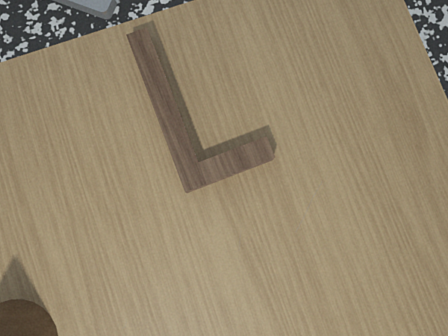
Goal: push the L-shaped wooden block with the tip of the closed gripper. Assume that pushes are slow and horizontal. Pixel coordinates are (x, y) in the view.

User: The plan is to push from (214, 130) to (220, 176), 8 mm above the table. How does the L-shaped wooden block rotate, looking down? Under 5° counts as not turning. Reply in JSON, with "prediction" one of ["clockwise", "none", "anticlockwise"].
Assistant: {"prediction": "clockwise"}
